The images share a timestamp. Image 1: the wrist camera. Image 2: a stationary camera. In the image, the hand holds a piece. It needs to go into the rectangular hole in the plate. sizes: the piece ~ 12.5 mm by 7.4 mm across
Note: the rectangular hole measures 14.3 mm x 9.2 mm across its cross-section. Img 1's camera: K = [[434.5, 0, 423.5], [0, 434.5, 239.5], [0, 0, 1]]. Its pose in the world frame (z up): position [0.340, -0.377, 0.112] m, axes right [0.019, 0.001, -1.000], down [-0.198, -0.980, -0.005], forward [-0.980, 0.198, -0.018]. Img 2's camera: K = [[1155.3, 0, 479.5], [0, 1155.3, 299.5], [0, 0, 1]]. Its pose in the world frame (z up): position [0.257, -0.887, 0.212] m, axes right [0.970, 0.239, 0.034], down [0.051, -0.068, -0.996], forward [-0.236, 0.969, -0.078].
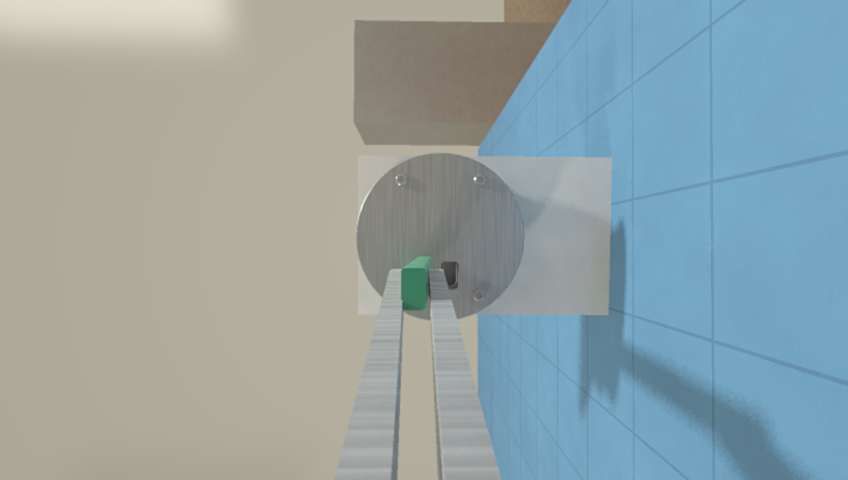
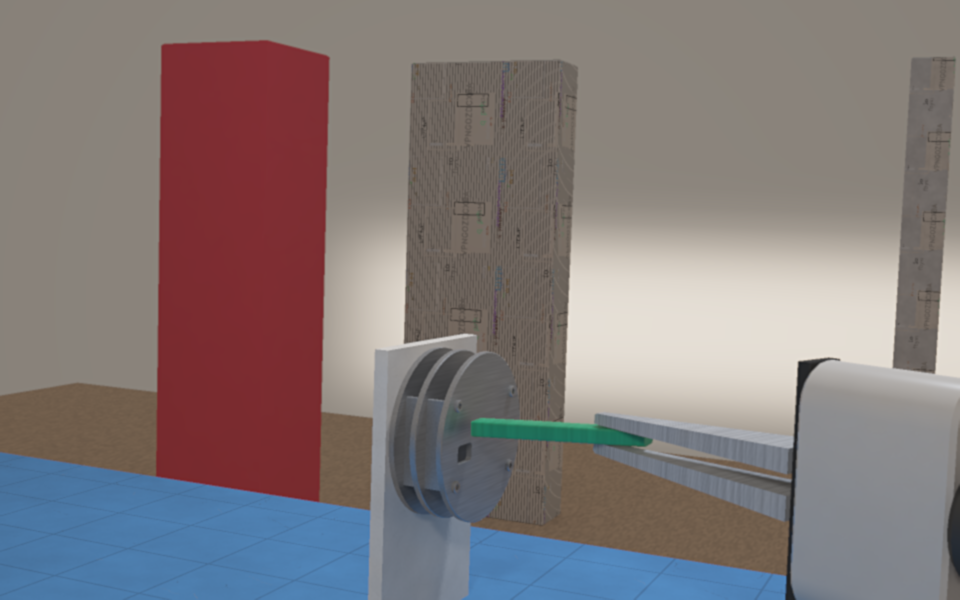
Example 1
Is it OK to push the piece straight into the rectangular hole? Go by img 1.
Not yet. Tilt the piece's rear end 3° right and 2° down in the image, pivoting on its tip. Shift the piece 13 mm right and 4 mm down in the image. Then guide it straight in.

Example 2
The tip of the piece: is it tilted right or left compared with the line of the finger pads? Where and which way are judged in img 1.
Right

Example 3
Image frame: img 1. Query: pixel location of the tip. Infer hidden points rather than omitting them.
(424, 269)

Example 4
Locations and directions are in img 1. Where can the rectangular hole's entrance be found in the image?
(449, 275)

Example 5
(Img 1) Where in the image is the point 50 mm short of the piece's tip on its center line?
(419, 278)

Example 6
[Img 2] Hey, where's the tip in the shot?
(476, 427)

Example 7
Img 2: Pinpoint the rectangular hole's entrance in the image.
(464, 453)

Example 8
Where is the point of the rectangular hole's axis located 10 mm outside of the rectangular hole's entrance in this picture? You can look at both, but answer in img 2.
(483, 456)

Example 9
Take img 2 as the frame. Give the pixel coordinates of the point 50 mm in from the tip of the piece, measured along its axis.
(573, 432)

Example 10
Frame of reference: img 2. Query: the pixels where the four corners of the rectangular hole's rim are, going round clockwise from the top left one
(457, 446), (471, 441), (471, 460), (457, 465)

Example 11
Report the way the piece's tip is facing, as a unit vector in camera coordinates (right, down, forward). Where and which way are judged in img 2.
[-0.90, 0.00, 0.43]

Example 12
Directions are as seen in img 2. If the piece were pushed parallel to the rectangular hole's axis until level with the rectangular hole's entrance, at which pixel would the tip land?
(469, 426)

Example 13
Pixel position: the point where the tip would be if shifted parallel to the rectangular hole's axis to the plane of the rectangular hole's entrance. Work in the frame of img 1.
(424, 268)
